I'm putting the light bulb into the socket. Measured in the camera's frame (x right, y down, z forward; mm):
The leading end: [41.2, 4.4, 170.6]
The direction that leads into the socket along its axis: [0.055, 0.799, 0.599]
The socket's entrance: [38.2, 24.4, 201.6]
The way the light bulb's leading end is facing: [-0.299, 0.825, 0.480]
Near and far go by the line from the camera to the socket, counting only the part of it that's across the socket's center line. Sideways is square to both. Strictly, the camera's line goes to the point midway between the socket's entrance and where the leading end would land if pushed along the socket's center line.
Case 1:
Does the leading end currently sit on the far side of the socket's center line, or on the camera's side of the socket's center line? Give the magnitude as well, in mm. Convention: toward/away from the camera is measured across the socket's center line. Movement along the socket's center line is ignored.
11.3 mm to the camera's side
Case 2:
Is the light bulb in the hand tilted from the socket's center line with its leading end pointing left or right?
left
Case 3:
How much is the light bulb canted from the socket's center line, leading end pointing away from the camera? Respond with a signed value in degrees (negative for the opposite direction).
-11
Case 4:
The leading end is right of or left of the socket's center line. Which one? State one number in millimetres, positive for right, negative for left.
7.7
